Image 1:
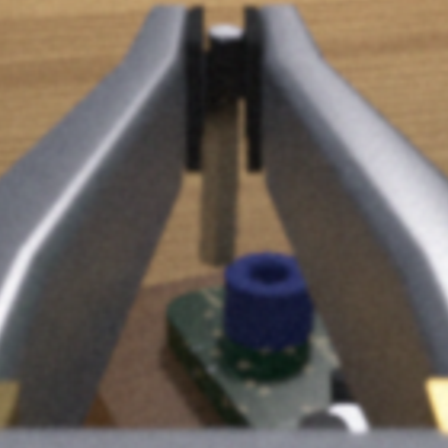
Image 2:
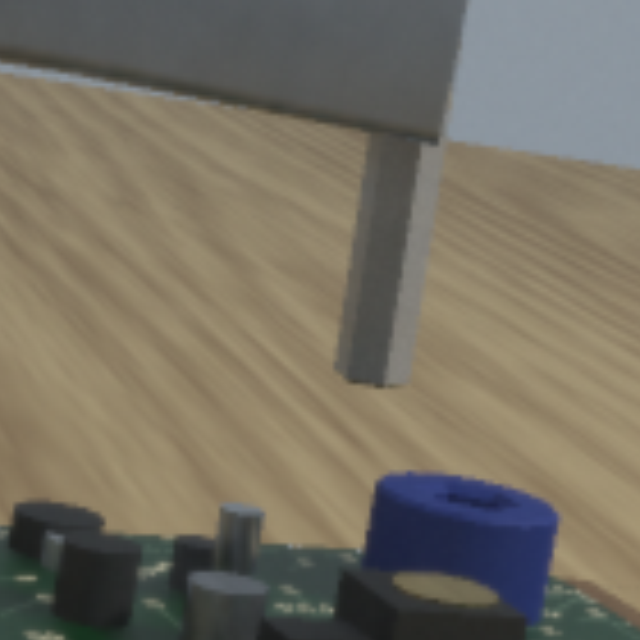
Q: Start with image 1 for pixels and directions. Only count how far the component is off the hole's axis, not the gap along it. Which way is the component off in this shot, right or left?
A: It's off to the left.
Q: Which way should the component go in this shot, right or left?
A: It should go right.
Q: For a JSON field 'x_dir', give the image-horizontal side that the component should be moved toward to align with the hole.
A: right
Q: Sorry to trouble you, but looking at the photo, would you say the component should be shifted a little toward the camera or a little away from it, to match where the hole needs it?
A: away
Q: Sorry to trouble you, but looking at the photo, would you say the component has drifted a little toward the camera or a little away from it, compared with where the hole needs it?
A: toward
